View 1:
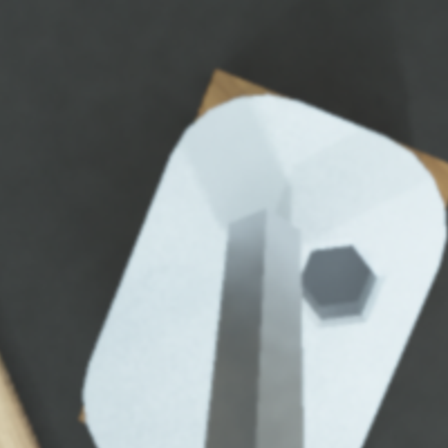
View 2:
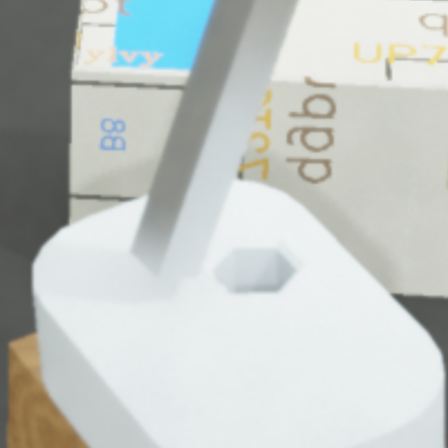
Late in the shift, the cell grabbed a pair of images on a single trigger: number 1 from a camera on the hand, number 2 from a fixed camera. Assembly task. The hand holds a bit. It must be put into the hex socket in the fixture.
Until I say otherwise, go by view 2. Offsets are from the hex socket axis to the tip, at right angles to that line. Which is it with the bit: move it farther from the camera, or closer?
Move it farther from the camera, 3.0 mm.
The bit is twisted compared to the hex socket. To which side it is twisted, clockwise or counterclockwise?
Counterclockwise
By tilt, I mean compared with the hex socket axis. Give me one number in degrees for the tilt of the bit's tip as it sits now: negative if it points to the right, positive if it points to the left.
+15°
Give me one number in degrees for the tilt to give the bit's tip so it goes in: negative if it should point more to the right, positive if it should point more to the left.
-15°
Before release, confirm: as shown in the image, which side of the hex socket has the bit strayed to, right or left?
Left
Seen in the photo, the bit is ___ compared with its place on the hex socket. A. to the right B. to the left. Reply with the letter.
B
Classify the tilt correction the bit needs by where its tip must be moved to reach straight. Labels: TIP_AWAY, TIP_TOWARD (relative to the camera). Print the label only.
TIP_TOWARD
